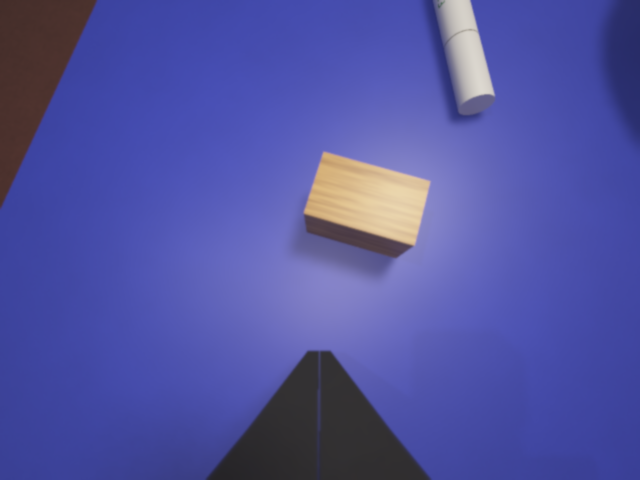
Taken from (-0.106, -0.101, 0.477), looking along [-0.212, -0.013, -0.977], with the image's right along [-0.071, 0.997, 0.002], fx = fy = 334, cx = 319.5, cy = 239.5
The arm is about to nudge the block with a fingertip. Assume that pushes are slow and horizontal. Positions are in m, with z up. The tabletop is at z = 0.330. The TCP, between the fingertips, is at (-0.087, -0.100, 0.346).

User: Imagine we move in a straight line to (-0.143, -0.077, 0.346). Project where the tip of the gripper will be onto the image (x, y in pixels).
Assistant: (384, 222)

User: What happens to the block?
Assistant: It slides, and turns counterclockwise by about 30° (seen from above).

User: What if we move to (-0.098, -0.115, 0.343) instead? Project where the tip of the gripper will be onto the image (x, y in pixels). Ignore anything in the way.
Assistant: (281, 328)
